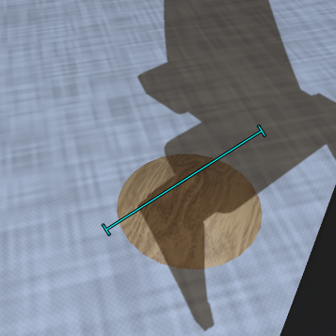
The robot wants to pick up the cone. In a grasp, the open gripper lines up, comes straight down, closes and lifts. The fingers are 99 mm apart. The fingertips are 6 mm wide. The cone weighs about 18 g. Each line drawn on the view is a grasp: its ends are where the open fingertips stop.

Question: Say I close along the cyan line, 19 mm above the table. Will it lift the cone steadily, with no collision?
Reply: No
